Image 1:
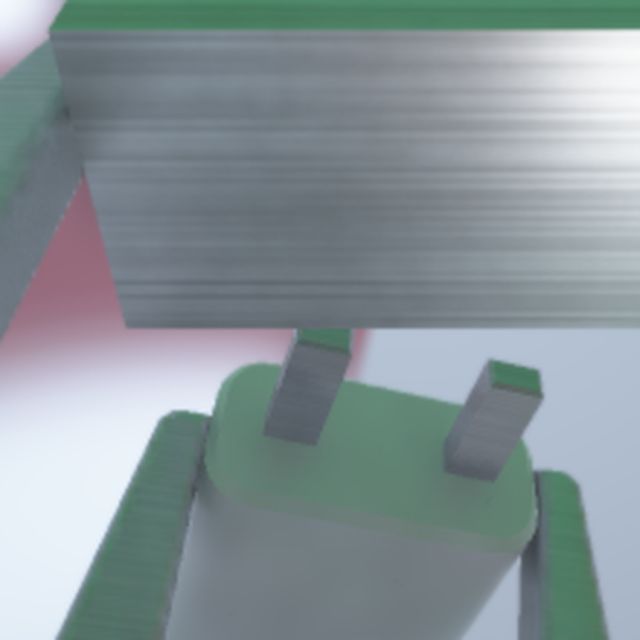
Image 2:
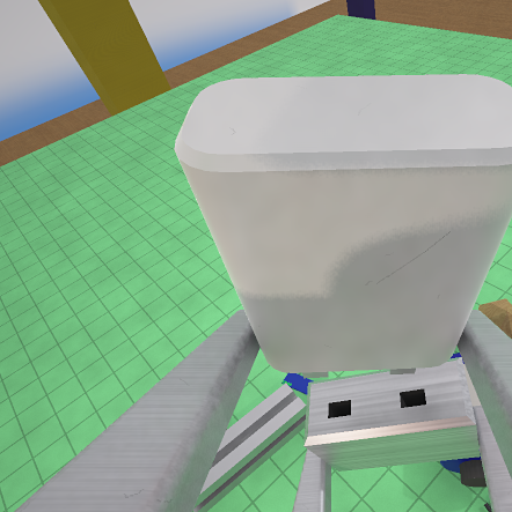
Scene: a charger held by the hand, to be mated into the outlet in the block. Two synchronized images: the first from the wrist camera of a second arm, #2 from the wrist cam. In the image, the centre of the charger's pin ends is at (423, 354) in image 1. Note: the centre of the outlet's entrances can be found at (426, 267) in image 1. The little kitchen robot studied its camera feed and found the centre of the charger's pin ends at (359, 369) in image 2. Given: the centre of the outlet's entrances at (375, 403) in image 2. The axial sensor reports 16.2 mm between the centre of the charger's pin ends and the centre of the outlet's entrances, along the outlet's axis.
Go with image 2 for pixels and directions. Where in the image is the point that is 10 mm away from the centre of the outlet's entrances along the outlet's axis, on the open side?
(365, 389)
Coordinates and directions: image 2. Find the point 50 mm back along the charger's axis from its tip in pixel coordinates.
(359, 207)
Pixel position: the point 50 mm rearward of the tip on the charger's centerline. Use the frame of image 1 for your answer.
(314, 587)
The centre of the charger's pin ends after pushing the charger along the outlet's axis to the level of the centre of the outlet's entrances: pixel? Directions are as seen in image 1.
(425, 248)
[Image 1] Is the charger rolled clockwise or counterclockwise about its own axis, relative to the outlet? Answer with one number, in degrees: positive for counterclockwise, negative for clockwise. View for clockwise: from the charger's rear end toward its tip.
1
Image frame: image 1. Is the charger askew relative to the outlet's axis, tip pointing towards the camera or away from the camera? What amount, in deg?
away, 2°
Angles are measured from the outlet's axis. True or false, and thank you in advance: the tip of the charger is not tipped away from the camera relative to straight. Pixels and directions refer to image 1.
False
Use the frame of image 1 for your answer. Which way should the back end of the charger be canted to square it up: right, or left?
It should be canted right.
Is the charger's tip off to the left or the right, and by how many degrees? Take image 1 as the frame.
The right, 17°
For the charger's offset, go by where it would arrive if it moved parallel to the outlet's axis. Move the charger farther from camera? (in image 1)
No
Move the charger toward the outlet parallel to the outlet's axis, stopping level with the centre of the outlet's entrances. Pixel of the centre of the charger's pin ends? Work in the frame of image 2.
(375, 395)
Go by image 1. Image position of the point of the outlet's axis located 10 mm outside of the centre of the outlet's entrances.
(425, 335)
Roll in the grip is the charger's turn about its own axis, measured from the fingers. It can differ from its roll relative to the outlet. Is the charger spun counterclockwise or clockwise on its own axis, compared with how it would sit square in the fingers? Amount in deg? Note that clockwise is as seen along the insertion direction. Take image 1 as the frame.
counterclockwise, 3°
